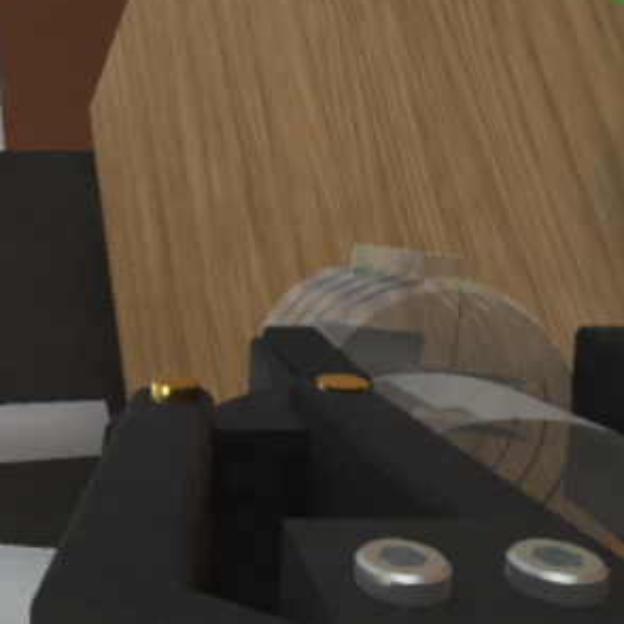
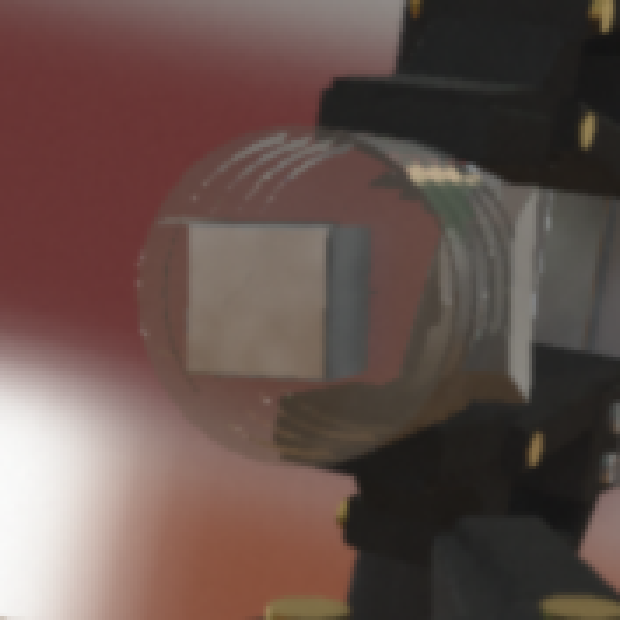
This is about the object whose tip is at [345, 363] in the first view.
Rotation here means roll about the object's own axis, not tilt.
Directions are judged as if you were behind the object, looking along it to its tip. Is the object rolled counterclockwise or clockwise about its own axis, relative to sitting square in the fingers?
clockwise
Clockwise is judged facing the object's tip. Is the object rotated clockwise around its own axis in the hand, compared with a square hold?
no
